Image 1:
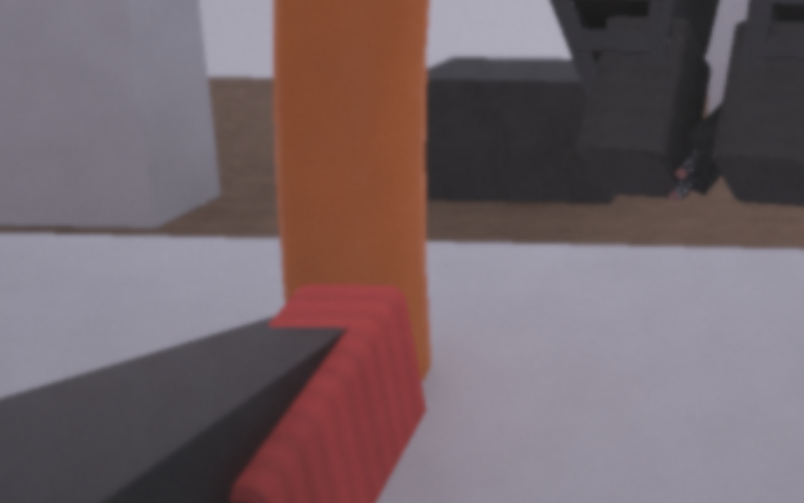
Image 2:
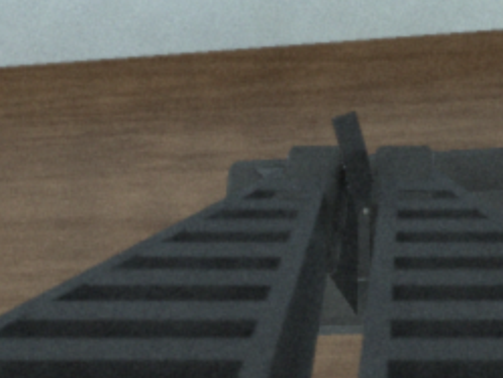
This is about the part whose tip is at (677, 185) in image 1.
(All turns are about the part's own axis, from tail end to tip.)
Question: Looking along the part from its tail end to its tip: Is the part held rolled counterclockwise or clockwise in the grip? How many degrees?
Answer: 18 deg counterclockwise
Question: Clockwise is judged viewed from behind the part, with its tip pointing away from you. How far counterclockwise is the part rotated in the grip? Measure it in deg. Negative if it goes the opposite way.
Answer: 18
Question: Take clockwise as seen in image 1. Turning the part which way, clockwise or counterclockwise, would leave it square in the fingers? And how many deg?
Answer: 18 deg counterclockwise
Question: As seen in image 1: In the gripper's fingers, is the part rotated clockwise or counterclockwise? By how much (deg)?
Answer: 18 deg clockwise
